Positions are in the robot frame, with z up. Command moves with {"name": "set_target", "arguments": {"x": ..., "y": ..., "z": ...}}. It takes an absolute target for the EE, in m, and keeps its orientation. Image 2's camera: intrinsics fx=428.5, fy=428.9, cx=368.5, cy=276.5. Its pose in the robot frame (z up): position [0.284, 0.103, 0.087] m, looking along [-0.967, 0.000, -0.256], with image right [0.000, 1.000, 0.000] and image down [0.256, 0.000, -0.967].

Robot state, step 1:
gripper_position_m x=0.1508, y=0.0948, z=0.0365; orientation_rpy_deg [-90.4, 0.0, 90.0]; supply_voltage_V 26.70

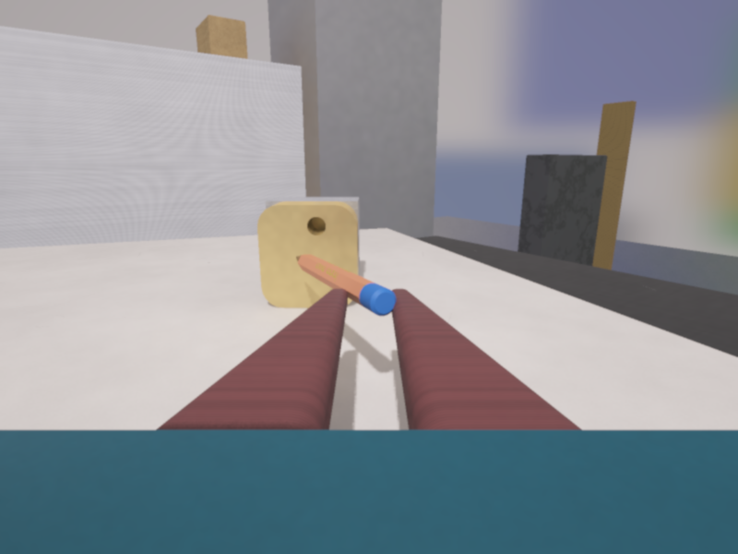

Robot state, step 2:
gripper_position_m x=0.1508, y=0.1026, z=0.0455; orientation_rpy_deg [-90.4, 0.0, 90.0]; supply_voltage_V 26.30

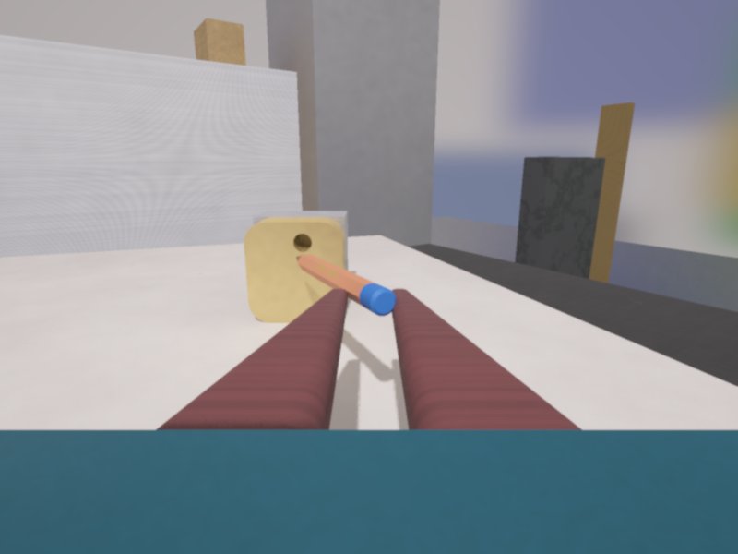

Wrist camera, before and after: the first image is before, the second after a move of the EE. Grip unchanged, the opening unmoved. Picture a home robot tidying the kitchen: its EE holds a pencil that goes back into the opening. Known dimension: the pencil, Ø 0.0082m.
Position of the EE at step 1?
x=0.1508, y=0.0948, z=0.0365

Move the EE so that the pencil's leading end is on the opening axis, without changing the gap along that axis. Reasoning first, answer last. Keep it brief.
Now at x=0.1508, y=0.1026, z=0.0455
Move by x=0.0000, y=0.0000, z=0.0035
x: 0.1508 + 0.0000 = 0.1508
y: 0.1026 + 0.0000 = 0.1026
z: 0.0455 + 0.0035 = 0.0490
So: {"name": "set_target", "arguments": {"x": 0.1508, "y": 0.1026, "z": 0.0490}}

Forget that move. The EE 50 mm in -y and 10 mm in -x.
{"name": "set_target", "arguments": {"x": 0.1408, "y": 0.0526, "z": 0.0455}}
